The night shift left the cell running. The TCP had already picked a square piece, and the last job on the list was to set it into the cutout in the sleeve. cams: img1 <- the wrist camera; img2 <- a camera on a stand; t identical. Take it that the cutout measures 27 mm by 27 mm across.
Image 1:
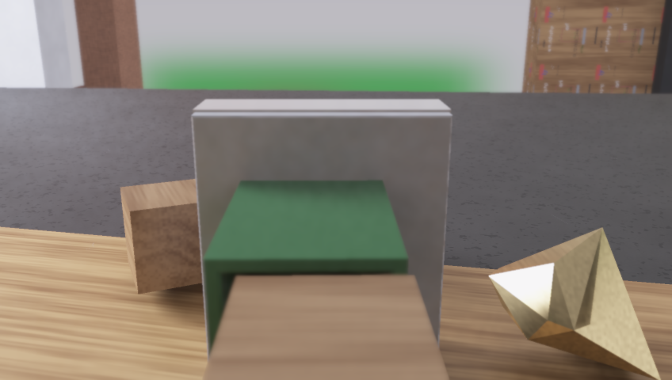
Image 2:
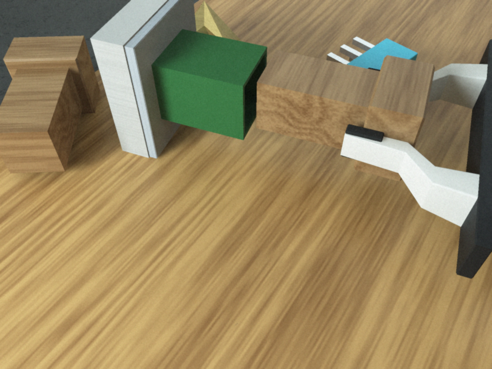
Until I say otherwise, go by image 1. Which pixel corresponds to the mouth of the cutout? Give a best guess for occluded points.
(307,349)
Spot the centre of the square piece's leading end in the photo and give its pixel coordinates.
(325,353)
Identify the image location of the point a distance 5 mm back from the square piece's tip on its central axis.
(325,372)
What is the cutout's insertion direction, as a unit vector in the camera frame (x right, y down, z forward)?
[-0.02, -0.29, 0.96]
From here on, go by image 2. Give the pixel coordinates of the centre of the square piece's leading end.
(266,89)
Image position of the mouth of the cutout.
(255,94)
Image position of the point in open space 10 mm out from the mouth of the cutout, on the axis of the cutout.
(275,98)
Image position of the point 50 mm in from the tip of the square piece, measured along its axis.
(370,113)
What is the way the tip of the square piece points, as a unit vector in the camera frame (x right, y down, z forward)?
[-0.94, -0.26, 0.23]
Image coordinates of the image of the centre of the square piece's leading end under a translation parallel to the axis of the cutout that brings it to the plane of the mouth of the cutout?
(257,87)
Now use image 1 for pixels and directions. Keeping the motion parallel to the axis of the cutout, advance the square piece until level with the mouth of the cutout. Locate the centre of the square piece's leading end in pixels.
(325,339)
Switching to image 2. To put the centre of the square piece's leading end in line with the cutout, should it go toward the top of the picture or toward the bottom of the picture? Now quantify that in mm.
down, 3.4 mm
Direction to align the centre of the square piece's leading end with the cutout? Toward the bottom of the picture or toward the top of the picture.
down
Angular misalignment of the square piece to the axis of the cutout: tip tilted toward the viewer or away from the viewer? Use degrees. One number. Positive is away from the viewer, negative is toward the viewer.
0.0
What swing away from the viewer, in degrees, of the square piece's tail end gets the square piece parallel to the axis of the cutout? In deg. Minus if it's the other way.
0.0
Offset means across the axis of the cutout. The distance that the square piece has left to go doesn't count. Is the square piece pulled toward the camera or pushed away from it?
pushed
